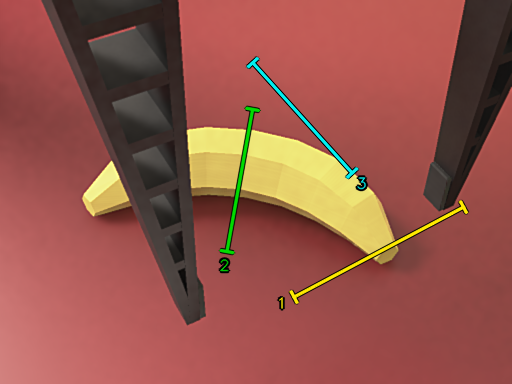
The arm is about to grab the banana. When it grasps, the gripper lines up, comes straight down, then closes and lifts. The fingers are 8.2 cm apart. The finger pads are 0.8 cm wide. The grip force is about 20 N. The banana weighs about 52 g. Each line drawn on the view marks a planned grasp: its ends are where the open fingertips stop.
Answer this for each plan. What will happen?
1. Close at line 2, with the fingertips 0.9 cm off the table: It's held firmly, and lifts cleanly.
